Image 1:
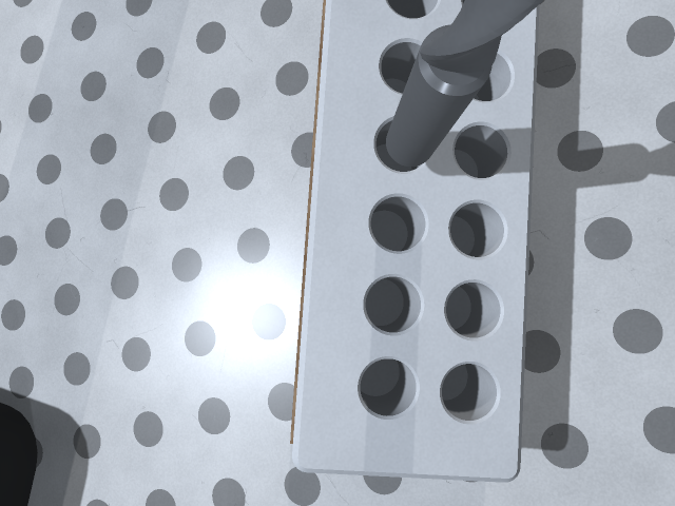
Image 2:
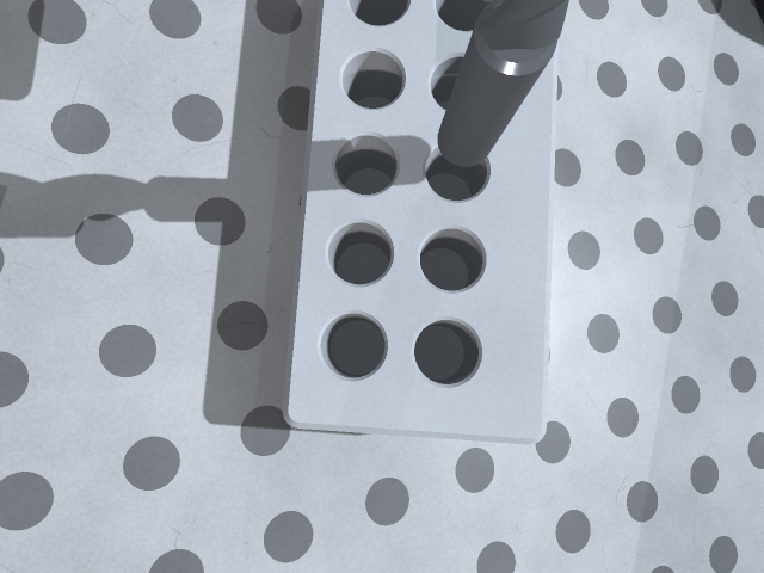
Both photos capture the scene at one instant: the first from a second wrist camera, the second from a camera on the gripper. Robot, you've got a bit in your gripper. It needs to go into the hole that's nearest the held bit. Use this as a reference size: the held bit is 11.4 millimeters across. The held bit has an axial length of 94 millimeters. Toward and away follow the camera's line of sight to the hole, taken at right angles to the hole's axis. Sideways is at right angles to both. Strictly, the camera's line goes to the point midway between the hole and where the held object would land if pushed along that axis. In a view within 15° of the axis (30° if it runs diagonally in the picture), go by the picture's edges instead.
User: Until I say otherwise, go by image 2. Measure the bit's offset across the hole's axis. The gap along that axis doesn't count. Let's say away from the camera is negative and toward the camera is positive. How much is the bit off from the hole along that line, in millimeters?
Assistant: -3 mm
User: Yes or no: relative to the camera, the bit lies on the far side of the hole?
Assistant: Yes
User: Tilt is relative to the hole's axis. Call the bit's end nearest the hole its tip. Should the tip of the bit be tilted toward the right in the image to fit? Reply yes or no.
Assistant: yes
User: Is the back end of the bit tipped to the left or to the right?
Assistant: right
